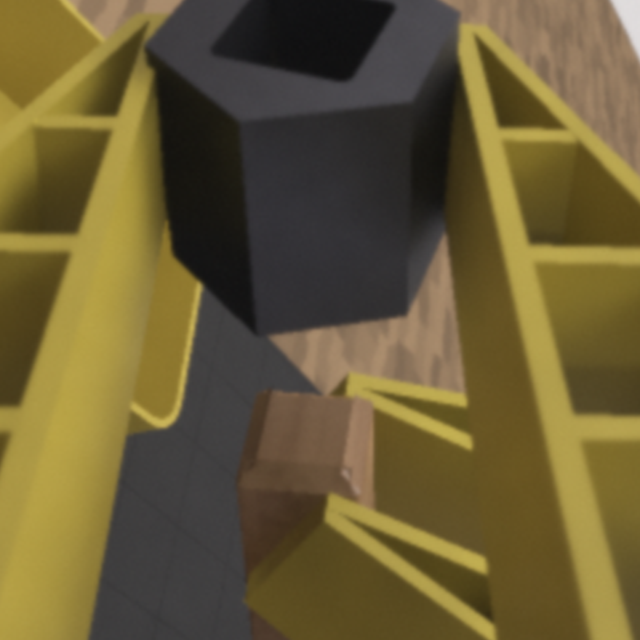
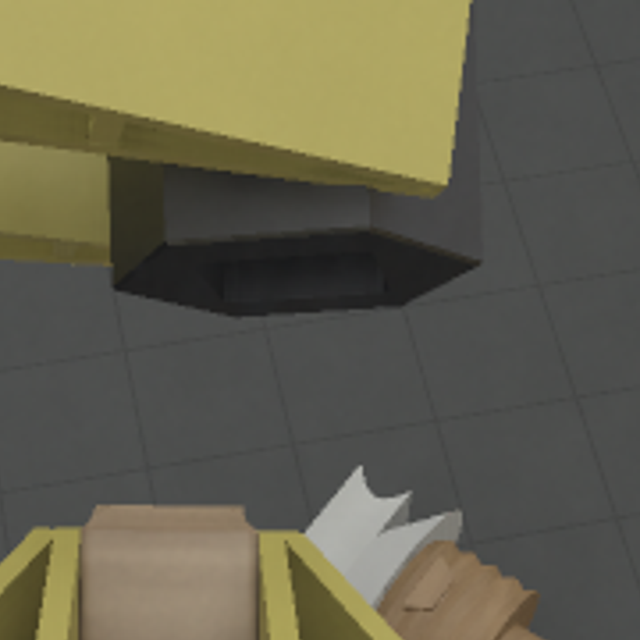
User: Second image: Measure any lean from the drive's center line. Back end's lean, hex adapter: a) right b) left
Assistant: b

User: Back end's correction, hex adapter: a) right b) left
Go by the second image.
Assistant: a

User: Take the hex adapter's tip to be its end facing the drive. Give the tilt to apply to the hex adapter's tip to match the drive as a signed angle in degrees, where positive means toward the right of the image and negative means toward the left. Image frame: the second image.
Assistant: -2°

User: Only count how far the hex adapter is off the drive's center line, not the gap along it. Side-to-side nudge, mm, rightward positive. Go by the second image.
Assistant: -9 mm

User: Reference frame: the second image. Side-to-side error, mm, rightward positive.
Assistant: 9 mm
